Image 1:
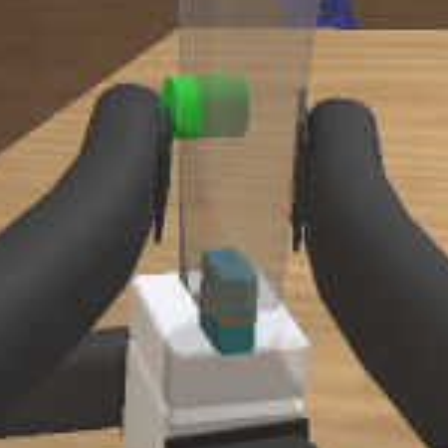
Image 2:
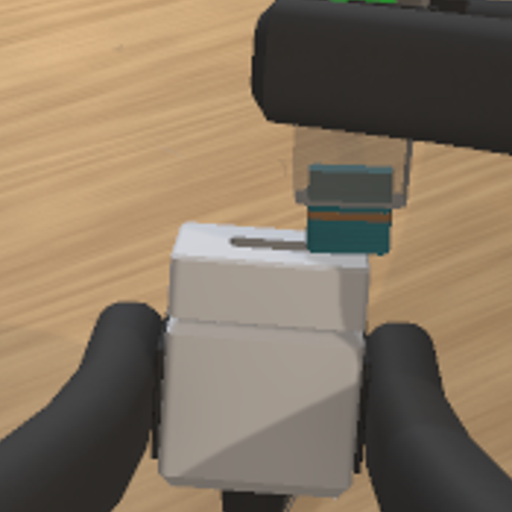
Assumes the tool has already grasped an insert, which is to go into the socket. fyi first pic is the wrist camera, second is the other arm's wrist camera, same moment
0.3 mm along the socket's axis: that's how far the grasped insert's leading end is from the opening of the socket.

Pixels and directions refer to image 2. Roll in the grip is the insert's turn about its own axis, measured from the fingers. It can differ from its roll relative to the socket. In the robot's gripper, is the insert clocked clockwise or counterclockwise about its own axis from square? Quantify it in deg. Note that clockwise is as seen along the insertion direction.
counterclockwise, 18°
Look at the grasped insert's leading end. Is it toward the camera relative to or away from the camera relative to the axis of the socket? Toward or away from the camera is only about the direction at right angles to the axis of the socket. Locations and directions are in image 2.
toward
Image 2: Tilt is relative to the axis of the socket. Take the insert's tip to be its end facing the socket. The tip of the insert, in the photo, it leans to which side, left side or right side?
right
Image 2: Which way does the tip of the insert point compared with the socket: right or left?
Right
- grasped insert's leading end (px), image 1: (225, 338)
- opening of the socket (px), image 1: (217, 308)
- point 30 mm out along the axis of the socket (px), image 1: (235, 43)
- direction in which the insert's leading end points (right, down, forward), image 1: [-0.07, 0.97, 0.22]
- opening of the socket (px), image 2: (272, 244)
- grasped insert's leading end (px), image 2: (347, 249)
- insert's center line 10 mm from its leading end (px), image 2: (351, 150)
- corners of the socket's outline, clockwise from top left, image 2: (230, 236), (314, 242), (314, 252), (229, 246)
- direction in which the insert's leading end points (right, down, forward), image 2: [-0.04, 0.98, 0.20]
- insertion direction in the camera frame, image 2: [-0.08, 0.98, 0.20]
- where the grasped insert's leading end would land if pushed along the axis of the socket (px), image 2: (347, 253)
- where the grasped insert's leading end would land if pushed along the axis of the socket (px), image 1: (225, 340)
